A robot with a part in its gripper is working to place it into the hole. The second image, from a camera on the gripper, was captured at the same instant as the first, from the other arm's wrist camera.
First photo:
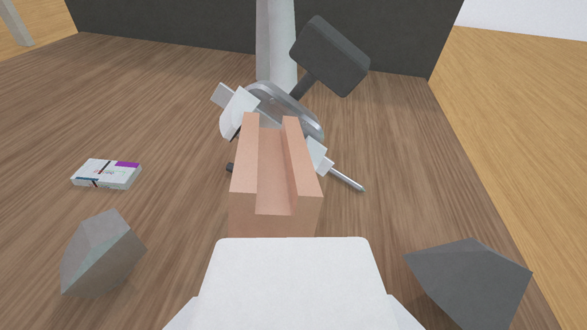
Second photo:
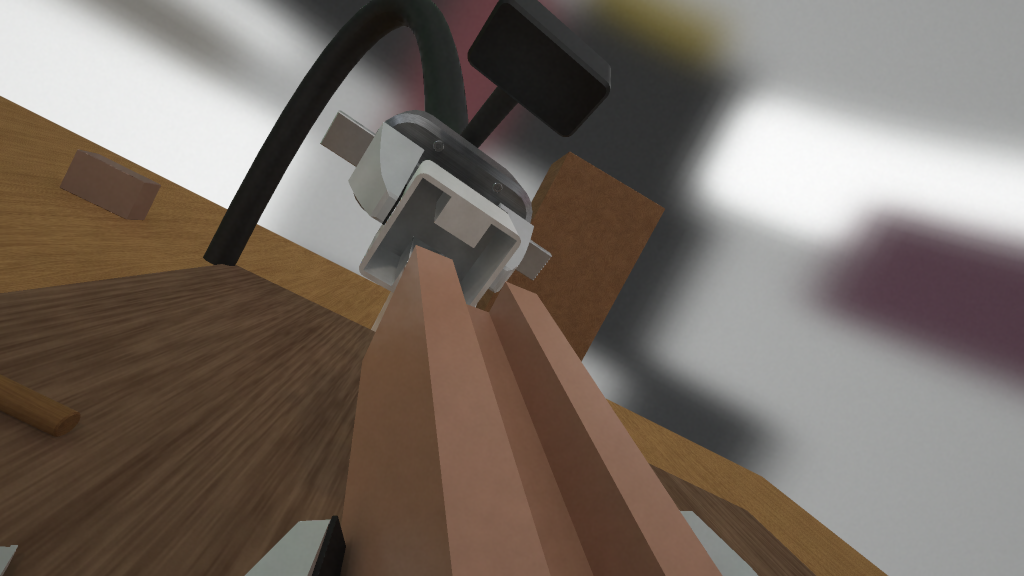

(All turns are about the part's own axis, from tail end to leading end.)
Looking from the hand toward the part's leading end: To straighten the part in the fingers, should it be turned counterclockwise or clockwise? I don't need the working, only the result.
Counterclockwise

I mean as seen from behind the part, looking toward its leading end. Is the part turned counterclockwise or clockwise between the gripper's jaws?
Clockwise

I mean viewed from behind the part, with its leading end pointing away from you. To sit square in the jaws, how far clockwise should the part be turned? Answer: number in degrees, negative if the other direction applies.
-28

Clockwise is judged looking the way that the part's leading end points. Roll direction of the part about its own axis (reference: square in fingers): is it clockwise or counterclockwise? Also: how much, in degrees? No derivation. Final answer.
Clockwise, 28°
